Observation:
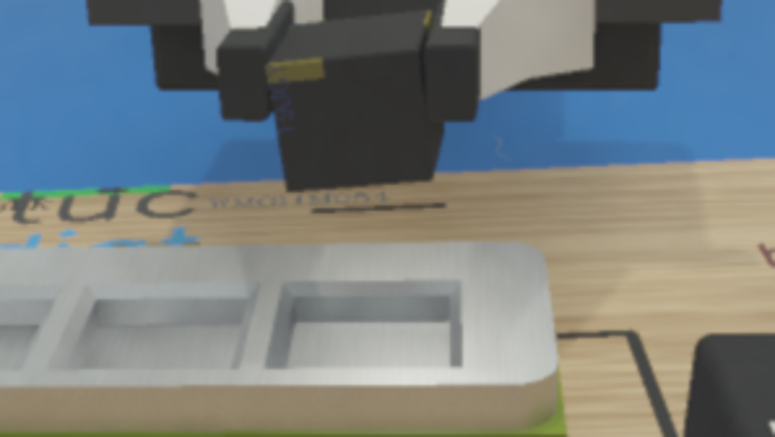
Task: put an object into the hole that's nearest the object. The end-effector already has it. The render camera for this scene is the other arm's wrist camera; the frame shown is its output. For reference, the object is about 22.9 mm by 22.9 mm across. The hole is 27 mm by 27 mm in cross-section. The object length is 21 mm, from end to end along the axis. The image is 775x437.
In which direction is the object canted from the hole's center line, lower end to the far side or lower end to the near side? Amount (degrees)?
2.5° to the near side

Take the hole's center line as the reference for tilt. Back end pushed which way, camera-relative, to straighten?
Toward the camera.

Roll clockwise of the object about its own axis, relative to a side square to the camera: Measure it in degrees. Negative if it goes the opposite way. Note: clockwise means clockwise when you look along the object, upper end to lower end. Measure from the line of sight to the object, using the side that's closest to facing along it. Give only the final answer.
+9.7

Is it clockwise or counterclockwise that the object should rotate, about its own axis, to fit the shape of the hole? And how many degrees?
4.2° counterclockwise

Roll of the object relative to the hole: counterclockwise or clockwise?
Clockwise

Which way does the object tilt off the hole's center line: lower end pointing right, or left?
Right

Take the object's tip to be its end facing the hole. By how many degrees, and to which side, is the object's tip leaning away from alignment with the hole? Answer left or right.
5.4 degrees, right

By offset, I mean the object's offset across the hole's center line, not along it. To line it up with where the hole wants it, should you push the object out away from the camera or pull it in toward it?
Pull in

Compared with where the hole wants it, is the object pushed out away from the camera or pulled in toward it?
Pushed out
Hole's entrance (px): [367, 322]
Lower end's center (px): [368, 162]
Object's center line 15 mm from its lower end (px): [356, 71]
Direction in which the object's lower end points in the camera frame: [0.14, 0.90, 0.42]
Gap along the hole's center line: 25.8 mm
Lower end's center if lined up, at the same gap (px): [361, 175]
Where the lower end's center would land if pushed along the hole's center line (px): [373, 306]
